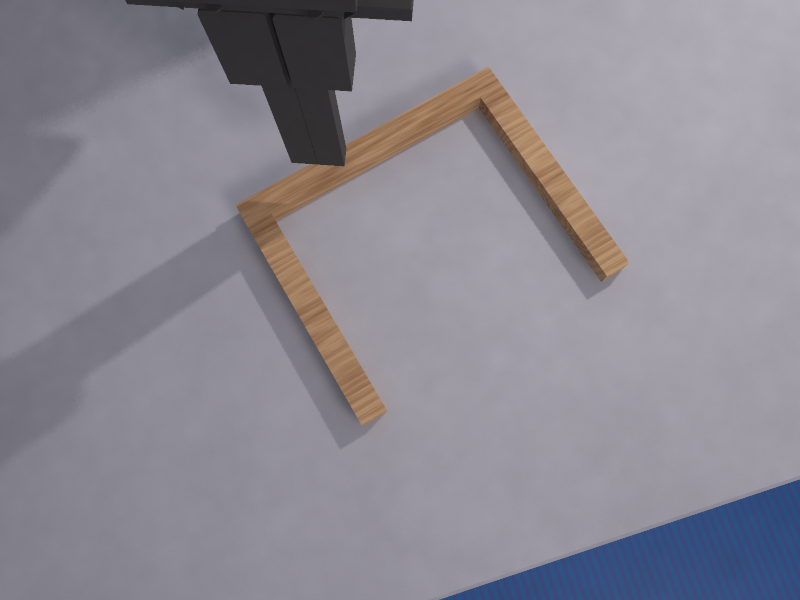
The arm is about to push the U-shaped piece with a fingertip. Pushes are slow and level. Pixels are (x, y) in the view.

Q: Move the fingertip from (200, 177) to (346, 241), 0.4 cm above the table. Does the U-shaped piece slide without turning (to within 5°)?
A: No
